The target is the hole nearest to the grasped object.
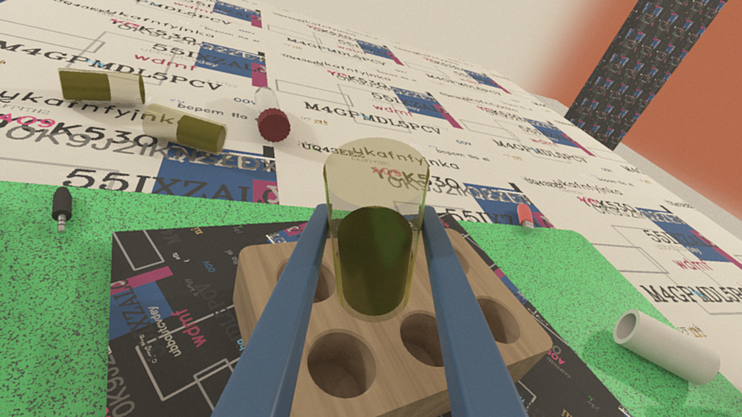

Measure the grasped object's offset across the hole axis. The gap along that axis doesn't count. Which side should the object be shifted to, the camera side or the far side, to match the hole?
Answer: The camera side, 5.4 mm.

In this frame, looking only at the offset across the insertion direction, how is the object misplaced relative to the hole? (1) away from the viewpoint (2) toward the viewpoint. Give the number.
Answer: 1

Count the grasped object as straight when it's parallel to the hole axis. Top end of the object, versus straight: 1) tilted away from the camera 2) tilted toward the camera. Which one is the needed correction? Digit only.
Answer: 1

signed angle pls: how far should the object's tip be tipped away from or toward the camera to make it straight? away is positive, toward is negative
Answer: -17°

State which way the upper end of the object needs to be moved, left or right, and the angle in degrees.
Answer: Right, 12 degrees

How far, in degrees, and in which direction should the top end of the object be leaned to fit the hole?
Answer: 12° to the right
